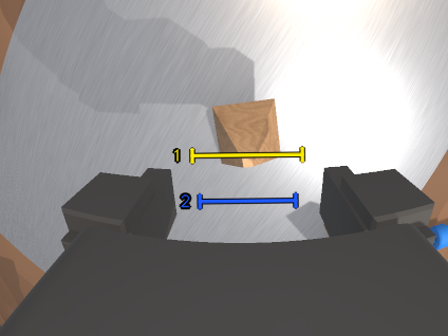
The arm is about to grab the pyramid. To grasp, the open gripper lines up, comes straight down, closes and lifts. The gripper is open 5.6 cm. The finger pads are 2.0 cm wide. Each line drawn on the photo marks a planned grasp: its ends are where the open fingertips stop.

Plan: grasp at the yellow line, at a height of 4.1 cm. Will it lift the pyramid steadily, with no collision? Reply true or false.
true
